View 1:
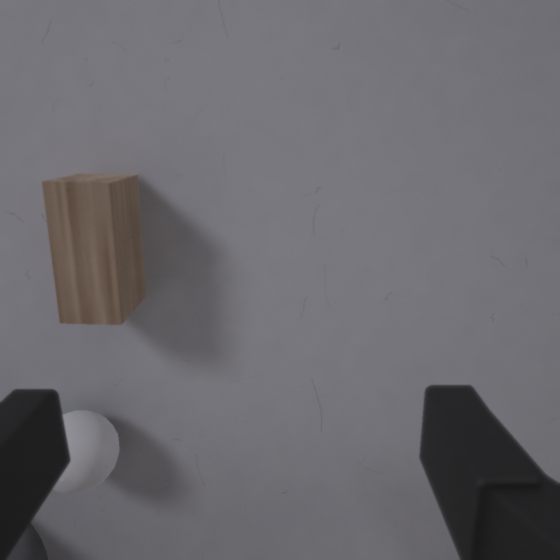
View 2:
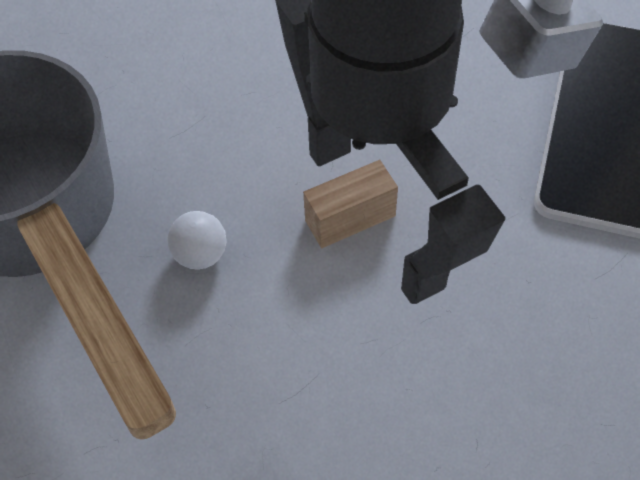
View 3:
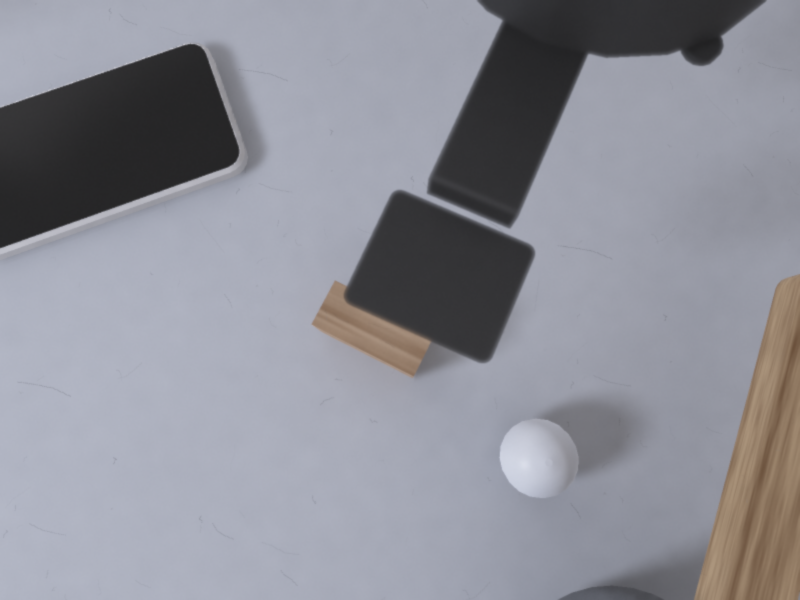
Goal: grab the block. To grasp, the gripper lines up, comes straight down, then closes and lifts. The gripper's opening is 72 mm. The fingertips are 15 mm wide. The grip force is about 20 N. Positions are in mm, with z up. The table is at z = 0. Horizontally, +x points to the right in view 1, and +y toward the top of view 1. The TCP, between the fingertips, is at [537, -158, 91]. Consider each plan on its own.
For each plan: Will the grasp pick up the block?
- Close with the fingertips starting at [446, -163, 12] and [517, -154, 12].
Yes
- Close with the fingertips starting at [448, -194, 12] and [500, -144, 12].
No
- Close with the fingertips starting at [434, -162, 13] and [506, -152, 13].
Yes
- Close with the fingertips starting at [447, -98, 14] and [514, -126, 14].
No
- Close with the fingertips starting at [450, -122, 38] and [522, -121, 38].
No
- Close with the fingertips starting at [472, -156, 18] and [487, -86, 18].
No
